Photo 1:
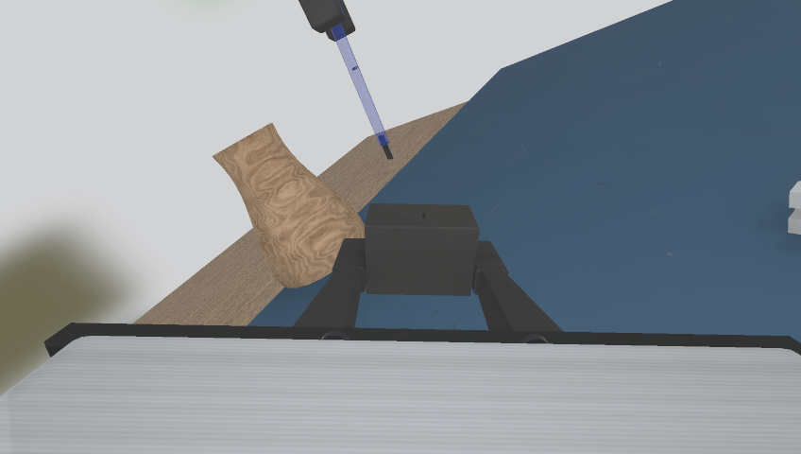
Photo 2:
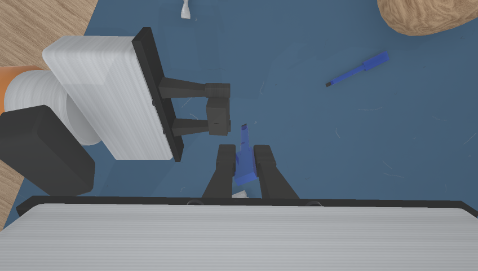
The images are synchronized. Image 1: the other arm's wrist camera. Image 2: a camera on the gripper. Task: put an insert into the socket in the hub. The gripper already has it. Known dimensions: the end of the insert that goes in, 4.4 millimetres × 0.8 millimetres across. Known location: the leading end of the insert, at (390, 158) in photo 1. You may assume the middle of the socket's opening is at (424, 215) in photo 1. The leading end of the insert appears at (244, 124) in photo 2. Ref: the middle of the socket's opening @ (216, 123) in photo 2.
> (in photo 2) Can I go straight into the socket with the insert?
No. Swing the insert's rear end 23 degrees away from the viewer, pivoting on its leading end. Turn it 28 degrees clockwise, as seen from its rear end. Shift the insert 23 mm to the left and 14 mm away from the viewer. Then slide it straight in.
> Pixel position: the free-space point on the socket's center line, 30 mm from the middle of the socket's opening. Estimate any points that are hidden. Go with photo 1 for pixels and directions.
(429, 112)
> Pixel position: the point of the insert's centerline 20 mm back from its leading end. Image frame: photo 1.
(367, 103)
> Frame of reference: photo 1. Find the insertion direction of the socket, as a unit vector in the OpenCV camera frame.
[-0.02, 0.89, 0.45]
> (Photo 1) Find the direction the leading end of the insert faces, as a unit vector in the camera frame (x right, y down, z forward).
[0.37, 0.85, 0.37]
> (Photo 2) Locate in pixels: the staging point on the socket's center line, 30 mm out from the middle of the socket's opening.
(210, 150)
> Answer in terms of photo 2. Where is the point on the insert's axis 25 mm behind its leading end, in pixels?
(244, 138)
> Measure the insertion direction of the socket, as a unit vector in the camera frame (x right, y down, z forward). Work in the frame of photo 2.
[0.07, -0.73, 0.68]
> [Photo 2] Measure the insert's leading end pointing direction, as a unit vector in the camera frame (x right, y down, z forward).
[0.01, -0.40, 0.92]
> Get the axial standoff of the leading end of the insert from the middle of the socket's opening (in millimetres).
10
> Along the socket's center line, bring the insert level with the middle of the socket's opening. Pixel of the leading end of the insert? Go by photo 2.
(244, 116)
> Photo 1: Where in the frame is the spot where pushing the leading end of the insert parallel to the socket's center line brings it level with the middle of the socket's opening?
(390, 186)
